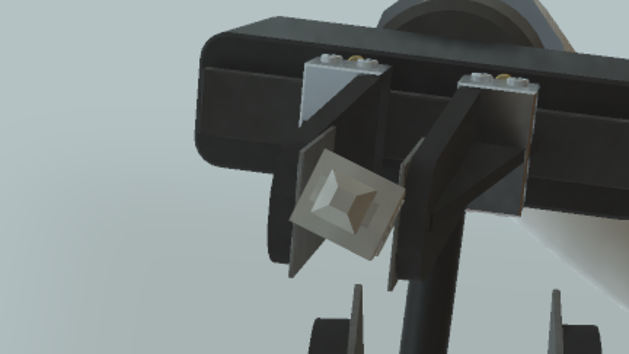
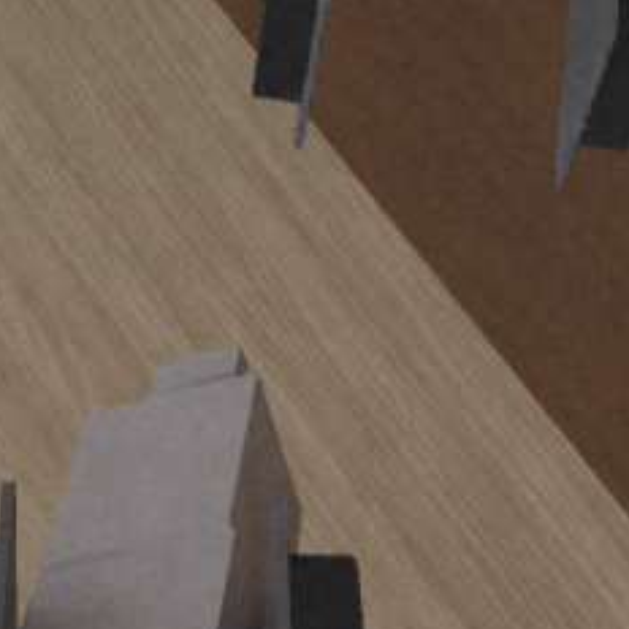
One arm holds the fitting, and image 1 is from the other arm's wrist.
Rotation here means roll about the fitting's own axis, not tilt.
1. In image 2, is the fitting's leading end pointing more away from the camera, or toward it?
away
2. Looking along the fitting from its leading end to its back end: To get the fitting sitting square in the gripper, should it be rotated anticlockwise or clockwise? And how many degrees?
anticlockwise, 19.1°
